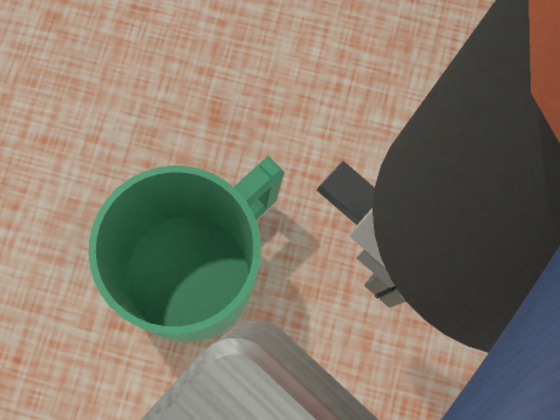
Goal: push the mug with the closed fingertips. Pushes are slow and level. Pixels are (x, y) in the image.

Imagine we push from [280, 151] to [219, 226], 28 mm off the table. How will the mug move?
It slides along with almost no turn.
